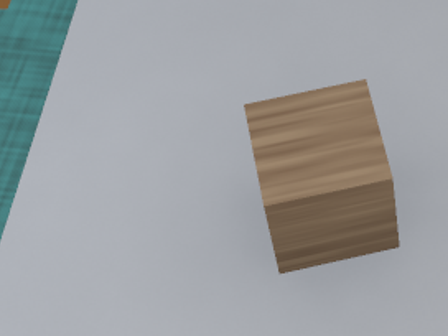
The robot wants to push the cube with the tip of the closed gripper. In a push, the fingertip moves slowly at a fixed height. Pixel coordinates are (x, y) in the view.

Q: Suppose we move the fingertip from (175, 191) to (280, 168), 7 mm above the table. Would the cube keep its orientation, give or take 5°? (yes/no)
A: no

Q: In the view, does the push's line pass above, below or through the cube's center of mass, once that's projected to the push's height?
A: Above it

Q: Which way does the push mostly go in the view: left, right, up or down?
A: right
